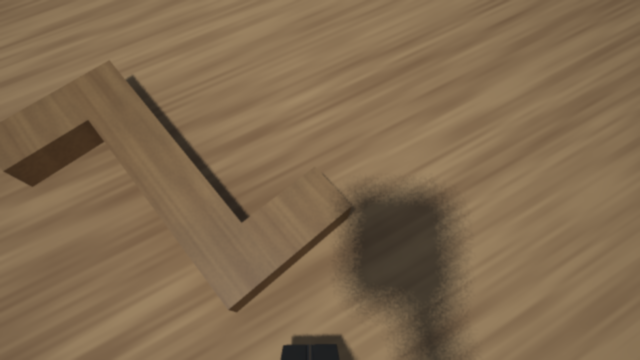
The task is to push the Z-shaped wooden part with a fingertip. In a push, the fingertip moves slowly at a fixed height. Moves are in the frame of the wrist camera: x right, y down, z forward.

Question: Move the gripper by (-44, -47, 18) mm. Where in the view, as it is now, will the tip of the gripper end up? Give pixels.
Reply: (191, 208)

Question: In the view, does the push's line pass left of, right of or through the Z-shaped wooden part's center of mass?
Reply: Through it

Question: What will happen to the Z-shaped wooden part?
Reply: It slides along with almost no turn.

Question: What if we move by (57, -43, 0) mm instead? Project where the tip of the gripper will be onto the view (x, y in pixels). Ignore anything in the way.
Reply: (487, 223)
